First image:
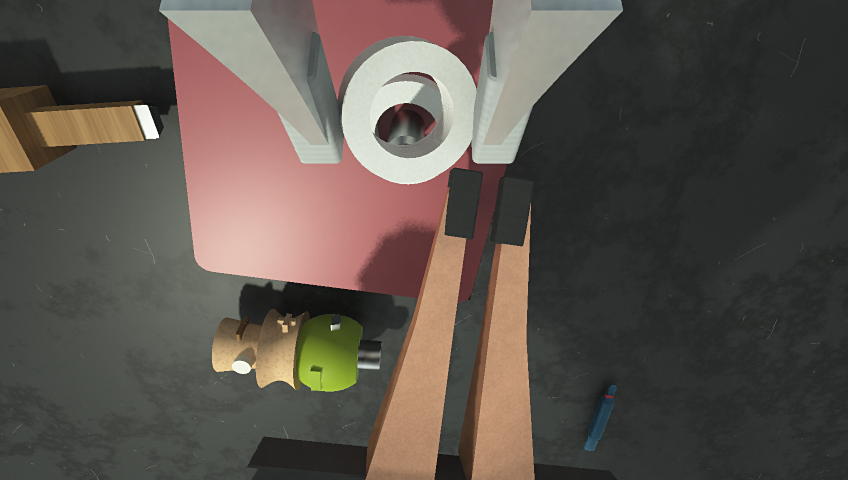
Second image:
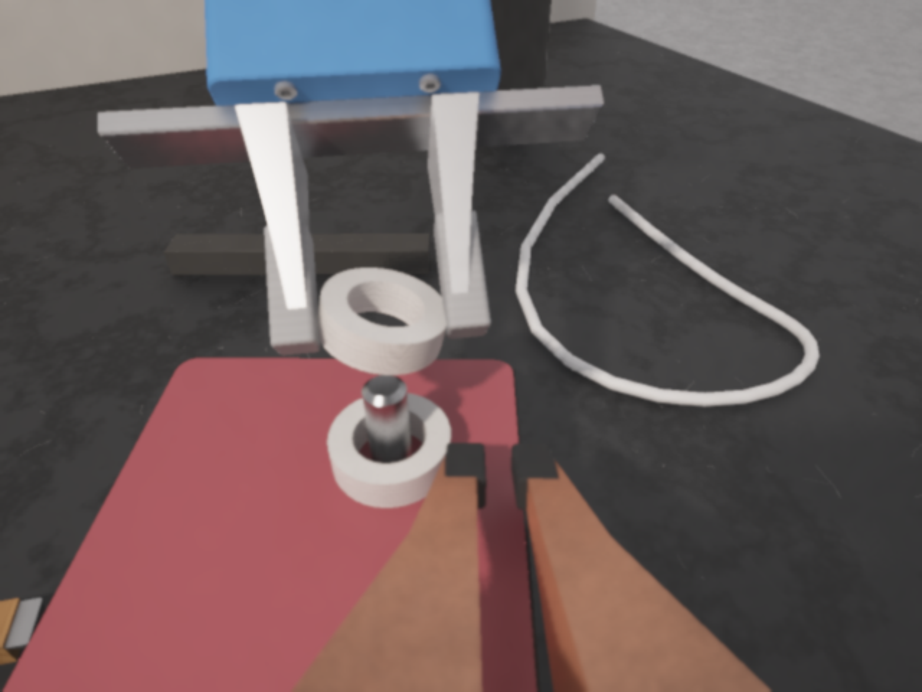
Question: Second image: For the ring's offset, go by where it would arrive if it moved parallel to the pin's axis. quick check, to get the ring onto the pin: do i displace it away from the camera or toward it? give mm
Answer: toward the camera, 14.5 mm
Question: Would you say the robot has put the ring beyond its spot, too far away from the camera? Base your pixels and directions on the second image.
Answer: Yes
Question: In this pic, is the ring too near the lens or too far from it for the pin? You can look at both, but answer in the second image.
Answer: Too far
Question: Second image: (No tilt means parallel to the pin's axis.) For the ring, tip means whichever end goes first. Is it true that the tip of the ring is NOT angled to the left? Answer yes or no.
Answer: no
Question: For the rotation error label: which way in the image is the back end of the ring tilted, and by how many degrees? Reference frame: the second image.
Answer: Right, 15°
